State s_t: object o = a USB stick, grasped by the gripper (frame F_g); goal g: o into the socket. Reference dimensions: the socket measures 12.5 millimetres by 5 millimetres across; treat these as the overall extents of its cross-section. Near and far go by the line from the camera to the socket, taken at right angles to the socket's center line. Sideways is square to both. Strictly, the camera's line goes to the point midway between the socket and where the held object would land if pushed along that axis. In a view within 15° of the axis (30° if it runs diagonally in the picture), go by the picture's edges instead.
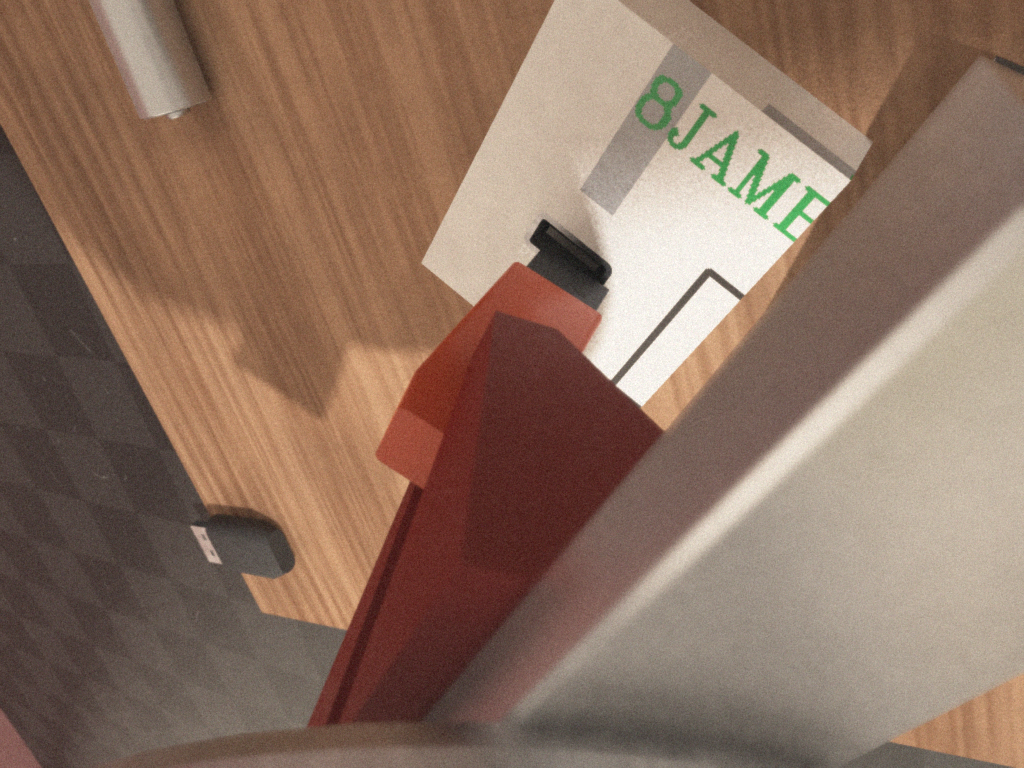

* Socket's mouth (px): [567, 254]
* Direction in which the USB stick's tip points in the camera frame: [0.35, -0.50, 0.79]
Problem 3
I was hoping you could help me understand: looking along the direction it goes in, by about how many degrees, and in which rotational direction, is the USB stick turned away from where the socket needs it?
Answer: 4° counterclockwise
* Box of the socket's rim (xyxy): [528, 217, 607, 291]
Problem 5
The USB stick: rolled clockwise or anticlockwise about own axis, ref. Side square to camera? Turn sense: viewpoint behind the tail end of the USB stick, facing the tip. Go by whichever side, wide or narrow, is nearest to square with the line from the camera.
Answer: Anticlockwise
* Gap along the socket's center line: 2.0 mm
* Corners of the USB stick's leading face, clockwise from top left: [542, 246], [610, 289], [596, 311], [530, 269]
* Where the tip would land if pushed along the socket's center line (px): [575, 273]
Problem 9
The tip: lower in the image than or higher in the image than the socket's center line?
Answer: Lower
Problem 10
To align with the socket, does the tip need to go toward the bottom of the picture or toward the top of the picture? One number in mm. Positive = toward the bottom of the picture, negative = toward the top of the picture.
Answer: -2.9
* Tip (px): [569, 278]
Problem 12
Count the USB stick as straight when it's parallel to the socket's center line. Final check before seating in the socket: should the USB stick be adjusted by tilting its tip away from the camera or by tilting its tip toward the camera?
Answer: It should be adjusted by tilting its tip 7° toward the camera.
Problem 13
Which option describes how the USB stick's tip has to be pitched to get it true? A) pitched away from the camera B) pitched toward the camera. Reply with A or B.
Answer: B
